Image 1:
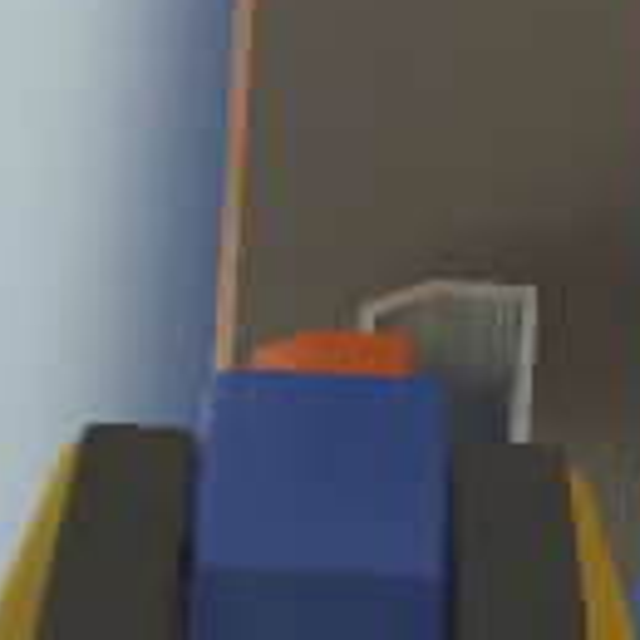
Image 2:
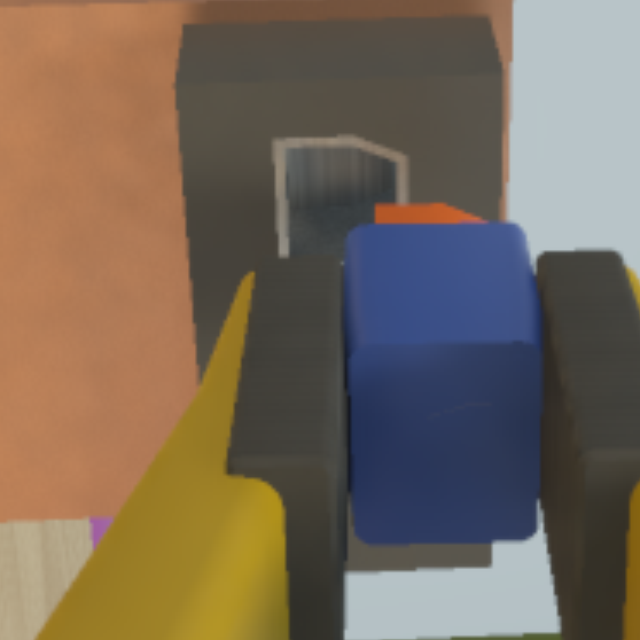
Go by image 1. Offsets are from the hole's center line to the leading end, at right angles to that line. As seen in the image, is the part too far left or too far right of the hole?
Too far left

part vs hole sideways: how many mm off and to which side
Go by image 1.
8.2 mm, left

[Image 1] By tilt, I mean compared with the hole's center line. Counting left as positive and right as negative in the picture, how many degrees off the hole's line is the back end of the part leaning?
-3°

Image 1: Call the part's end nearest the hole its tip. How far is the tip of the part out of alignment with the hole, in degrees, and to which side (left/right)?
3 degrees, left

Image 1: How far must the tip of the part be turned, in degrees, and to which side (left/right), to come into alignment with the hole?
3 degrees, right

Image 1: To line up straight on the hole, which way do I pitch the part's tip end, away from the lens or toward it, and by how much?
Away from the lens, 6°

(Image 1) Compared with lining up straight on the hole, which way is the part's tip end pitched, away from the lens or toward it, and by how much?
Toward the lens, 6°

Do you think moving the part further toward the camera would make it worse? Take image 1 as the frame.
Yes

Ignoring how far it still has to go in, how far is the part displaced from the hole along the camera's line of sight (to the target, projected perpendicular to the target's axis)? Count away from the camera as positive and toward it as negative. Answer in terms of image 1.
-1.2 mm
